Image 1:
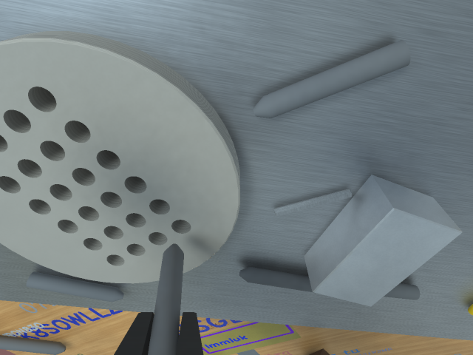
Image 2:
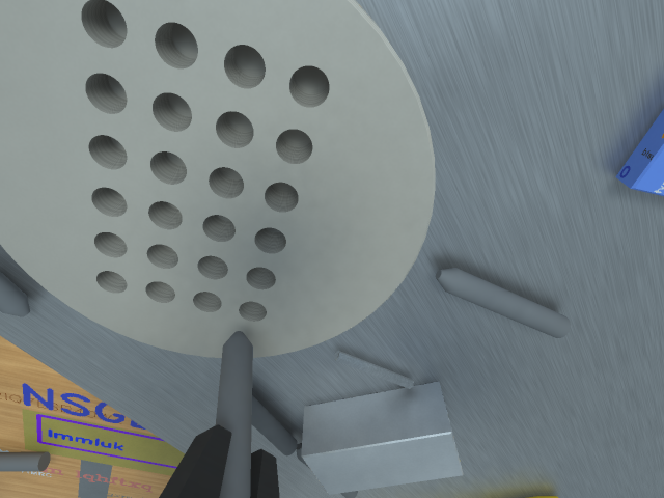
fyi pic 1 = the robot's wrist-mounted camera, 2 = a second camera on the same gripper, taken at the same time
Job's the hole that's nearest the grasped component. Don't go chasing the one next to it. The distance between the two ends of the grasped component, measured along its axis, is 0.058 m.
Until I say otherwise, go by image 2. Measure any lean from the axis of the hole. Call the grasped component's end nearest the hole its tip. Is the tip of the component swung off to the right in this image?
No.
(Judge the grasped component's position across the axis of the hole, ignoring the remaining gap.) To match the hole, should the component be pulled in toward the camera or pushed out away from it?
Pulled in
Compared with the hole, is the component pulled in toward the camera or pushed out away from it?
Pushed out
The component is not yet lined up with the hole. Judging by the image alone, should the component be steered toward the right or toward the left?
Toward the right
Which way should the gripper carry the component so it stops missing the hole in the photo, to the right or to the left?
It should carry it to the right.
